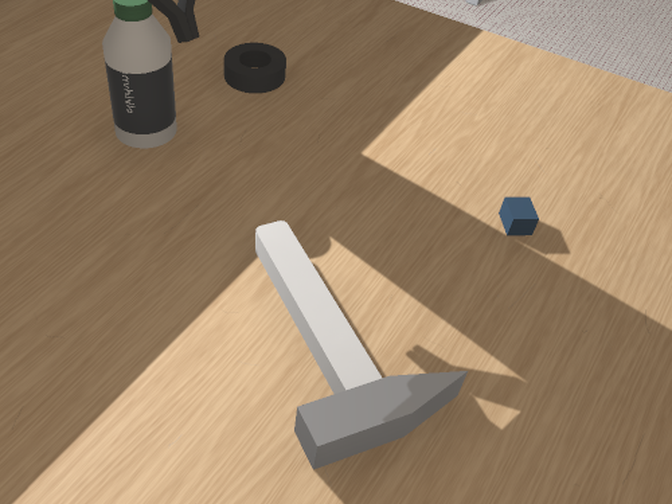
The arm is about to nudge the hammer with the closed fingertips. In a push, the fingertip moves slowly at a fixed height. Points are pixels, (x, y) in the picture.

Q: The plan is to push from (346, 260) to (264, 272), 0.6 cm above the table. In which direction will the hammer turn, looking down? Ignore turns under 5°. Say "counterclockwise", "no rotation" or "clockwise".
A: counterclockwise
